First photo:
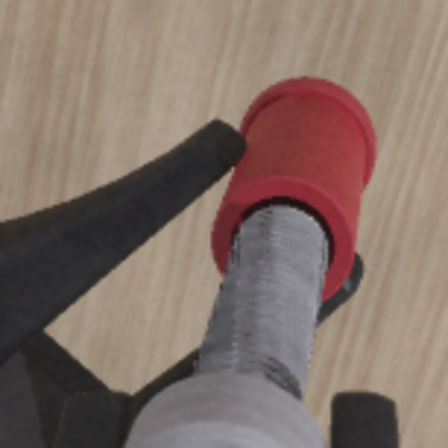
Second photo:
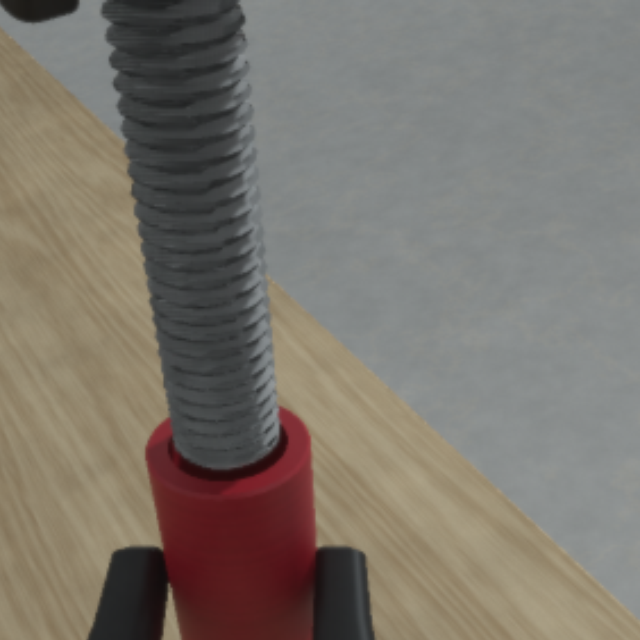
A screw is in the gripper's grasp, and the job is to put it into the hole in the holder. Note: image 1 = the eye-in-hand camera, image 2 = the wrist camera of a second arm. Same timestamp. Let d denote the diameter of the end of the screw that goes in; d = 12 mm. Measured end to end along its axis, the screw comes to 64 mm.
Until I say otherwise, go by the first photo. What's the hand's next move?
It's lined up and straight, so push it straight in.
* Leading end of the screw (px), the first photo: (282, 248)
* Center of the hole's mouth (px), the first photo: (282, 246)
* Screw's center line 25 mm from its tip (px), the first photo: (262, 330)
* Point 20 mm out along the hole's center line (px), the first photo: (267, 309)
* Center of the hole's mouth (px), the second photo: (228, 443)
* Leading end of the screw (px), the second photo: (227, 437)
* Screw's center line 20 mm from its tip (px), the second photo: (207, 276)
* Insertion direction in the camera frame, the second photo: [0.00, 0.73, 0.68]
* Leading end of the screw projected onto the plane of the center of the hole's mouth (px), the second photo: (228, 443)
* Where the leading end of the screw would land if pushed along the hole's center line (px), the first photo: (282, 246)
